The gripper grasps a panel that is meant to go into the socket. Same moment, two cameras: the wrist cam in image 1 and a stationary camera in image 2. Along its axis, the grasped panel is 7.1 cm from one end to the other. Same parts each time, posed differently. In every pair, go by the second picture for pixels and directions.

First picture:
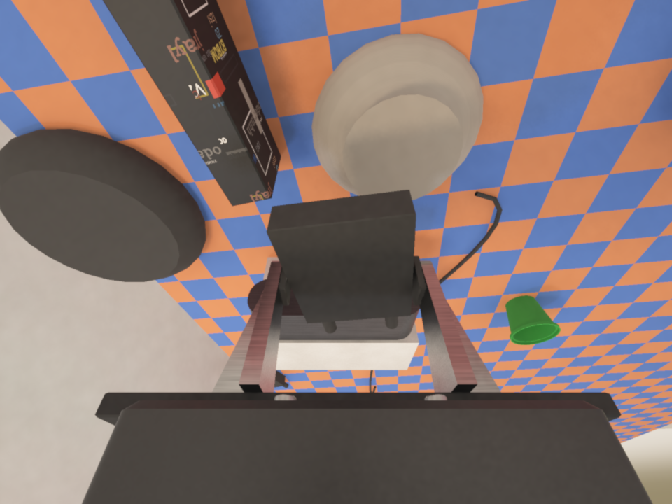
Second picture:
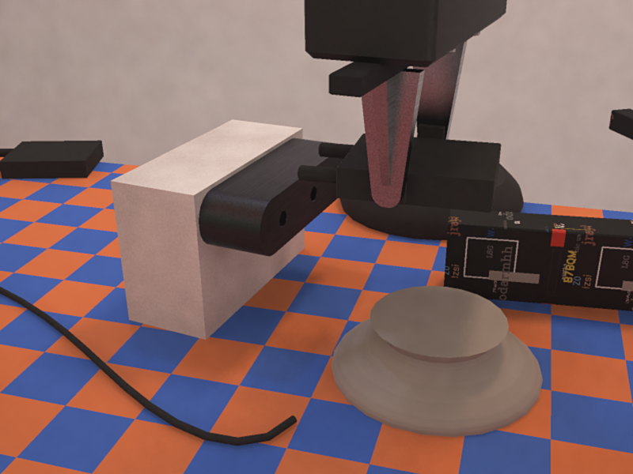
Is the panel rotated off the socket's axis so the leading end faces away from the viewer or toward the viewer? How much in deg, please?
8 deg toward
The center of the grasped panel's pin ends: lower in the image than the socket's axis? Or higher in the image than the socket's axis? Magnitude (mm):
18.3 mm higher
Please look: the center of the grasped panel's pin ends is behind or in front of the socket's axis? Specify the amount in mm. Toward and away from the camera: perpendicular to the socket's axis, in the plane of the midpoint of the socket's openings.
7.9 mm in front

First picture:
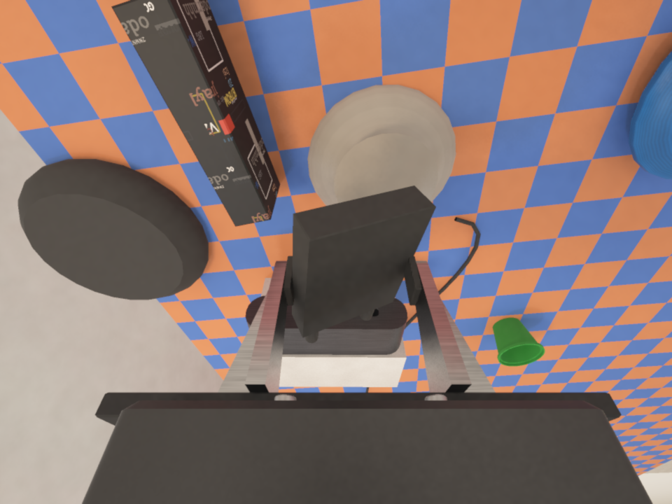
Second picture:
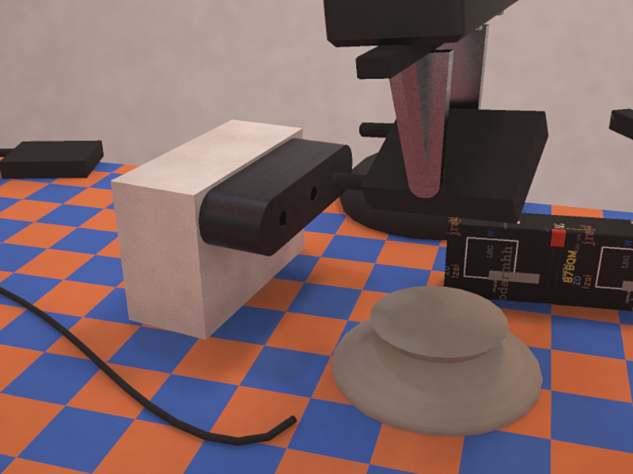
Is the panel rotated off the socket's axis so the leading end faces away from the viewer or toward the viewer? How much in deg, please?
8 deg away
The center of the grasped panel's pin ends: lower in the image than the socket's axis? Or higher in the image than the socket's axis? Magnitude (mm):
22.9 mm higher
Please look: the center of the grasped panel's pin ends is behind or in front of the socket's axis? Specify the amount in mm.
3.5 mm in front

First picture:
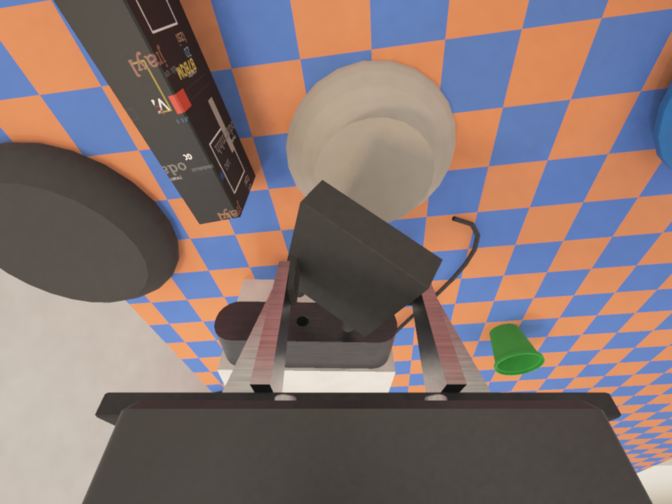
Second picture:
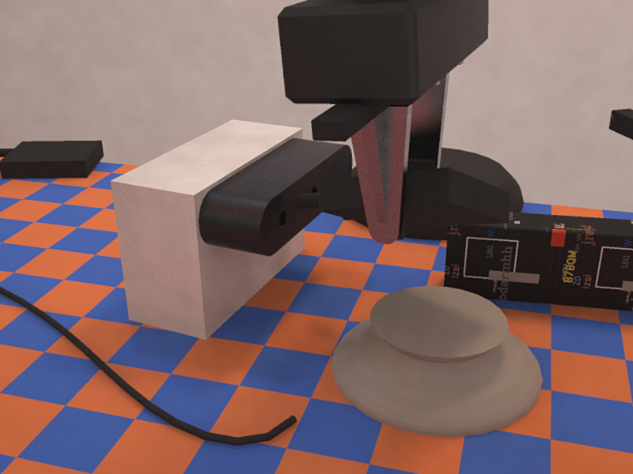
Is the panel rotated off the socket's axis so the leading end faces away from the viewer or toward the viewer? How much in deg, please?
19 deg away
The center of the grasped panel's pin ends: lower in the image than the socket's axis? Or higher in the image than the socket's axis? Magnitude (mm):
0.8 mm higher
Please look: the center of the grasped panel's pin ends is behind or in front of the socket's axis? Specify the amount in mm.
4.2 mm behind
